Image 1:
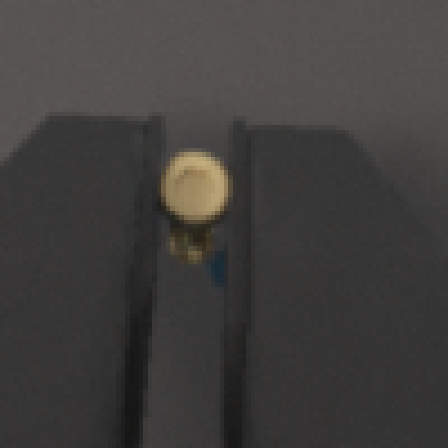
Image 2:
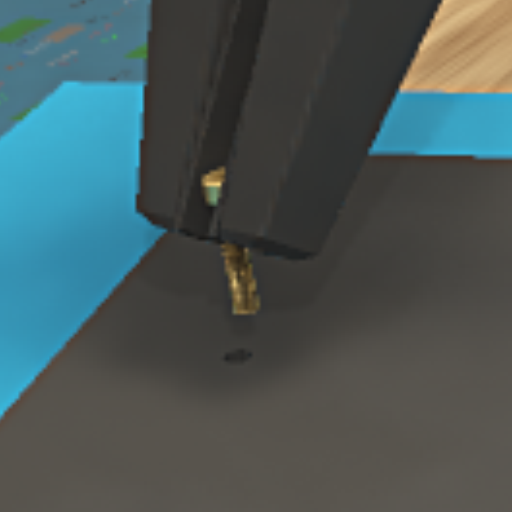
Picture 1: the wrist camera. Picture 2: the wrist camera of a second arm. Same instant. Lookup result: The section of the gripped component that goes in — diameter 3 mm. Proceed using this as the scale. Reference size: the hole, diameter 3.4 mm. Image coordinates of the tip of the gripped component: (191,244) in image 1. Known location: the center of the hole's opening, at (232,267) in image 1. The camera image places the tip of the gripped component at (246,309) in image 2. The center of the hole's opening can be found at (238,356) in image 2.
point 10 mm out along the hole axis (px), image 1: (229,242)
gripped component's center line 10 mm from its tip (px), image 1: (193,212)
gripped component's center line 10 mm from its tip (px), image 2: (232,231)
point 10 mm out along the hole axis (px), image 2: (228,280)
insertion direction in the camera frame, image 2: [0.06, 0.90, 0.44]
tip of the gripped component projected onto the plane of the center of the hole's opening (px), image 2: (253,362)
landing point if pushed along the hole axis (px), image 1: (195,261)
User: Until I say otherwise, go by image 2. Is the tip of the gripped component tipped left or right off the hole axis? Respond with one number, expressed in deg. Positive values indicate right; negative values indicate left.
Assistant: 3
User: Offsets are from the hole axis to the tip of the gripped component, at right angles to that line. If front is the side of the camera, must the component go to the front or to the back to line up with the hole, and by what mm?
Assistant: To the back, 2.1 mm.
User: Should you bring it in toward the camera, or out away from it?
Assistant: Out away from it
